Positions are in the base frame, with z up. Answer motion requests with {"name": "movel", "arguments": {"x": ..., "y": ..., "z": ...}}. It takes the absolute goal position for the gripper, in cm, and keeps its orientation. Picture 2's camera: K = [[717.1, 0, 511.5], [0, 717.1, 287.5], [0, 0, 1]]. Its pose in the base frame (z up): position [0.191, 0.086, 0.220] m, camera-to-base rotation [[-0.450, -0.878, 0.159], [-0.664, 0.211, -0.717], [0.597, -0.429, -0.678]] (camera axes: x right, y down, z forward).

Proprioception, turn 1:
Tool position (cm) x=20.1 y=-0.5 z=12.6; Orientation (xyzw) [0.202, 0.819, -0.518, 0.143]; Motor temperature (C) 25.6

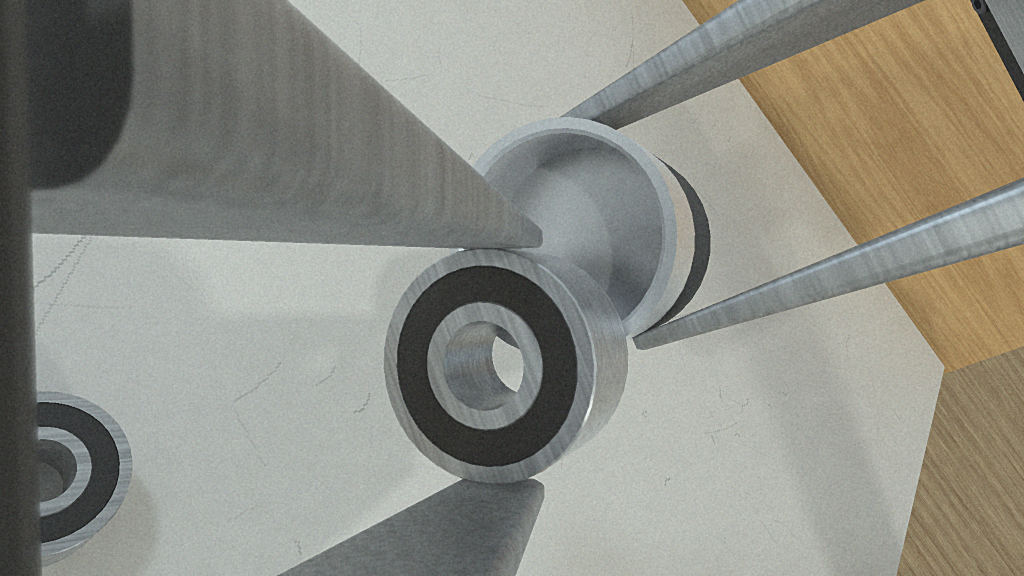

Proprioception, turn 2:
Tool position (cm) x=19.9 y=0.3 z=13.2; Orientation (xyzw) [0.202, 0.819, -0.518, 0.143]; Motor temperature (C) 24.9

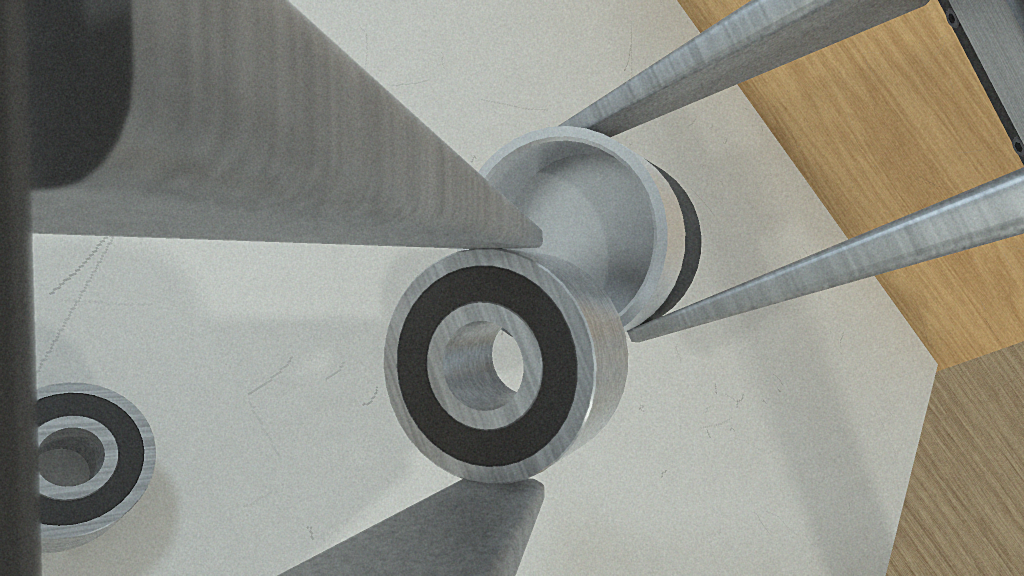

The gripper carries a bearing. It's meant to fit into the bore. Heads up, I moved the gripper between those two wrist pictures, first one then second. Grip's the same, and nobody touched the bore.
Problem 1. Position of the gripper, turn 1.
x=20.1 y=-0.5 z=12.6
